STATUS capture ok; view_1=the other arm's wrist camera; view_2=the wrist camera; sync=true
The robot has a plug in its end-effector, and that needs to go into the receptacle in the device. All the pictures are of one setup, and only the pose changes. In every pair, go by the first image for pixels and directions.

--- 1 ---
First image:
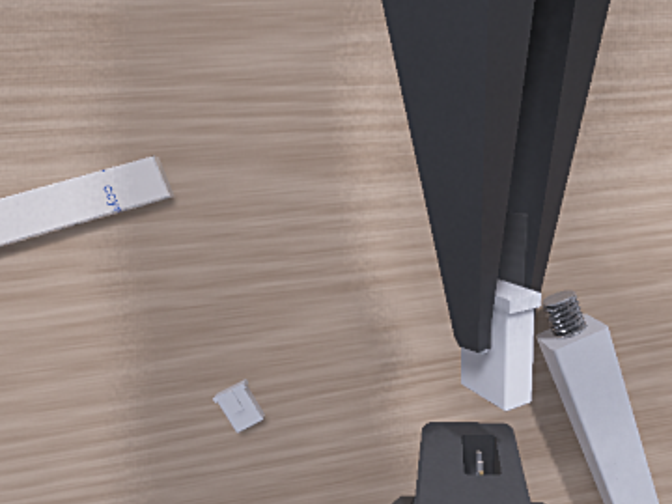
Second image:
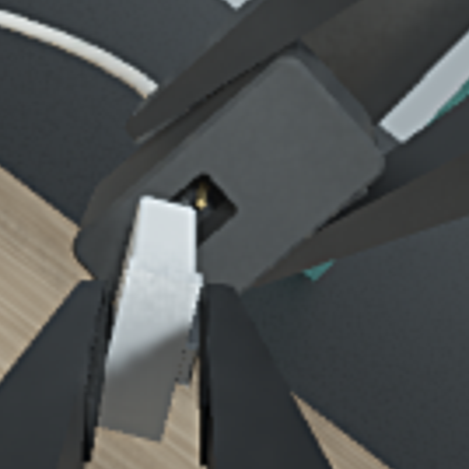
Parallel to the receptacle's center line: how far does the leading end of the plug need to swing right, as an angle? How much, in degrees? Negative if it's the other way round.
-2
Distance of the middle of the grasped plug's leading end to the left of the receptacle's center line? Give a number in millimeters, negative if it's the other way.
-2

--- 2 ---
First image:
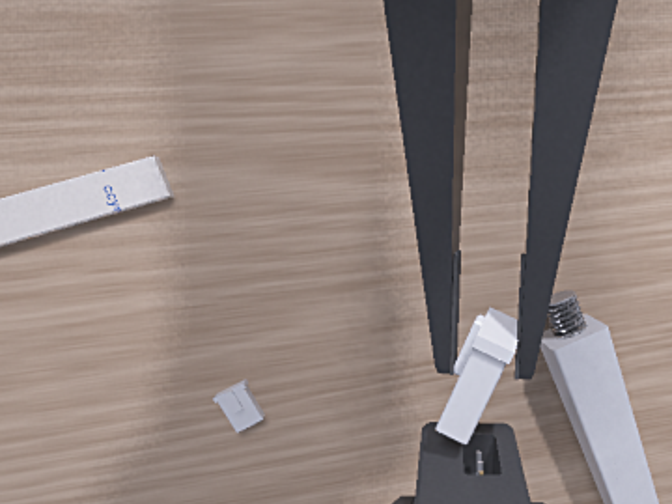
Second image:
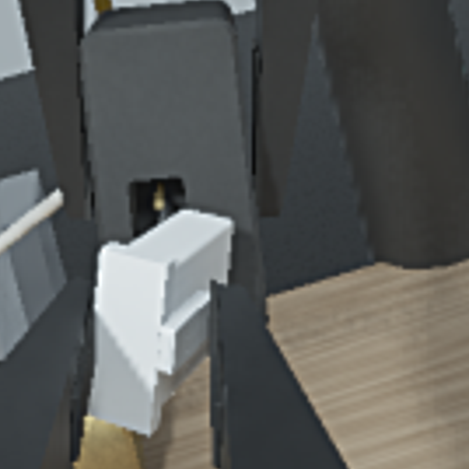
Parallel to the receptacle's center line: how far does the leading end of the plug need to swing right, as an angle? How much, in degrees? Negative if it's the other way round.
20
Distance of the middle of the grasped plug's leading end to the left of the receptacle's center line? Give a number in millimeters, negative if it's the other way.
4
